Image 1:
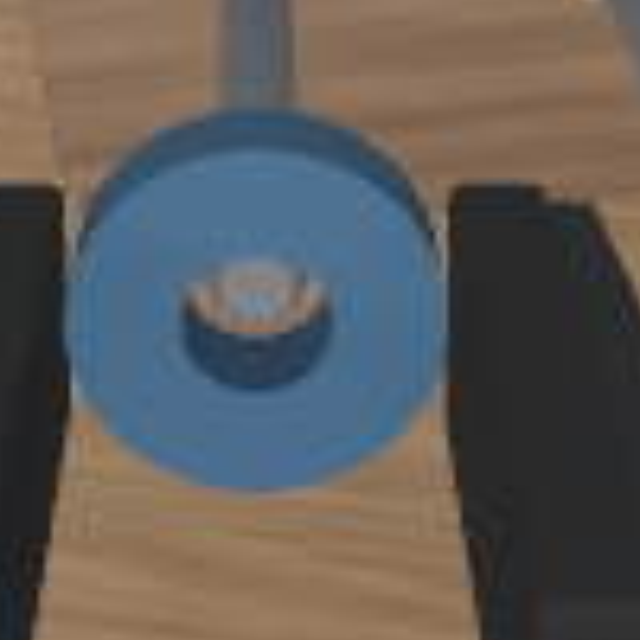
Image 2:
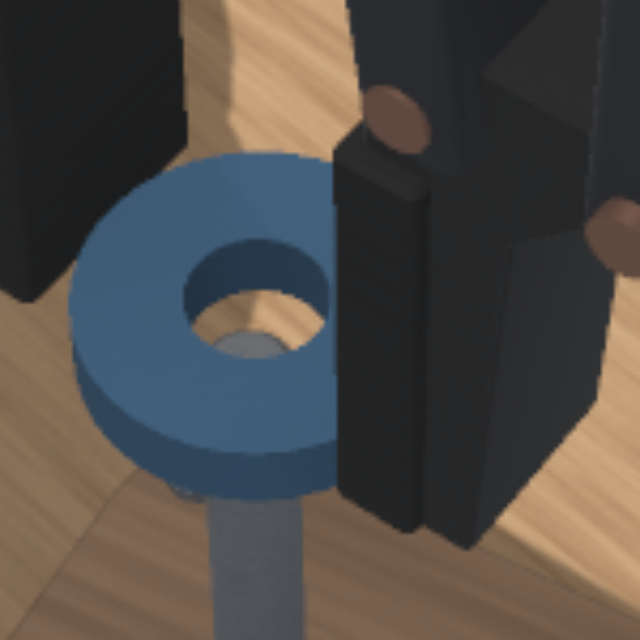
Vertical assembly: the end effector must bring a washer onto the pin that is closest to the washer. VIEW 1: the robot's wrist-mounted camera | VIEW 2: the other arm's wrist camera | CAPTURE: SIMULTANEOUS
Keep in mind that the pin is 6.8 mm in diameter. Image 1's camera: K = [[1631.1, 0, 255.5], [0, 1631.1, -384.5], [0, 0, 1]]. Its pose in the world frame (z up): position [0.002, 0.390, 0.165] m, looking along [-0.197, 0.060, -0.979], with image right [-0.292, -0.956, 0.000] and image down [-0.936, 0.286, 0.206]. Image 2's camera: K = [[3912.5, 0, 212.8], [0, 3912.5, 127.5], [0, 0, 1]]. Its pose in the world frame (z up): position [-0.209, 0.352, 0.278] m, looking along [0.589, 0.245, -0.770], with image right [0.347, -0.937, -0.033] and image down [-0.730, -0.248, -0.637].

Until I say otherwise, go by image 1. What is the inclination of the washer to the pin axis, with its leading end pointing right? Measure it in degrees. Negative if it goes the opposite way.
0
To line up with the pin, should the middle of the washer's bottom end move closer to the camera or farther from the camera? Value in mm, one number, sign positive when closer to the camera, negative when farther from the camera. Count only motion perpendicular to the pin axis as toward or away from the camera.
-1.3
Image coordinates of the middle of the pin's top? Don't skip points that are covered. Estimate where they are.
[257, 288]
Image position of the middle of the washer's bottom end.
[256, 273]
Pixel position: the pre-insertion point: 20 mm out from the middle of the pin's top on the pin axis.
[257, 501]
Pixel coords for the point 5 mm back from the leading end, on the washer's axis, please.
[256, 318]
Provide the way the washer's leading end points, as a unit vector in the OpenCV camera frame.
[0.00, -0.21, 0.98]
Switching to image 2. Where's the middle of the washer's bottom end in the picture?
[259, 348]
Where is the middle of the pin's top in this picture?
[247, 363]
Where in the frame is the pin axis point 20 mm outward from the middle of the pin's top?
[239, 178]
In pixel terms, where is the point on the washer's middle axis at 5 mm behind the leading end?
[257, 304]
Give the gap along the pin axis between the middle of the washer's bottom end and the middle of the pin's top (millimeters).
0.2 mm
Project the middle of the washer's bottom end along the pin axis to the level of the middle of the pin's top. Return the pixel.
[259, 350]
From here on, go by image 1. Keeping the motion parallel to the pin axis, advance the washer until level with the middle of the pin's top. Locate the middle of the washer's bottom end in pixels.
[256, 271]
